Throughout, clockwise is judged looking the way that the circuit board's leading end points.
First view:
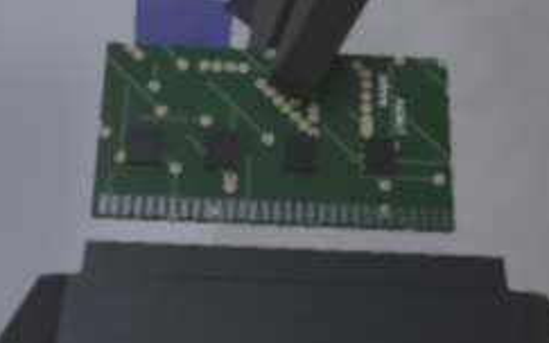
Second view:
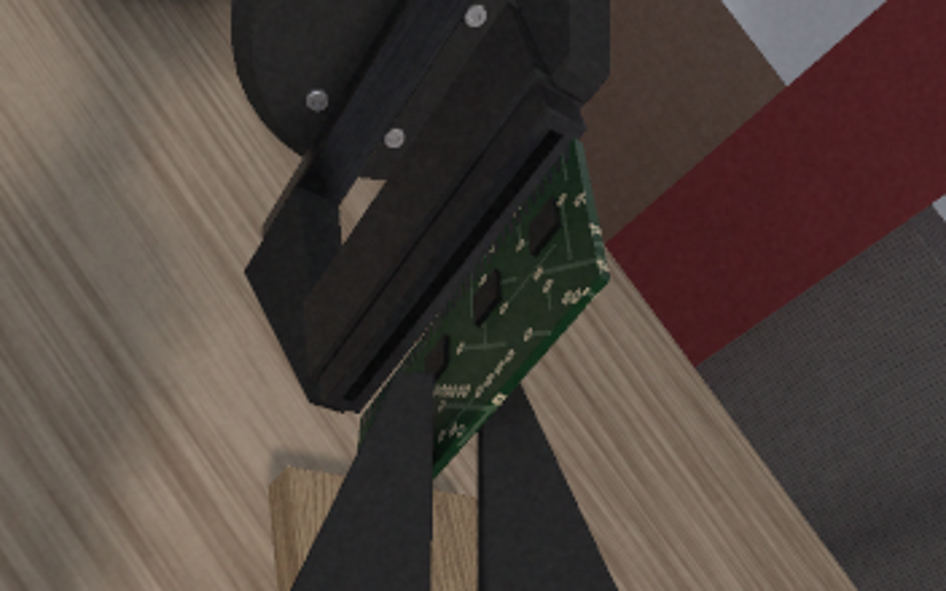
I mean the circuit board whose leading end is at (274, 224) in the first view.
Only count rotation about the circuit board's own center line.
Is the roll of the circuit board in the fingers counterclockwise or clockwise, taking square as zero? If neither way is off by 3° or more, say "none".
Clockwise
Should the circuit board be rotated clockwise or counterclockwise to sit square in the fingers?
Counterclockwise
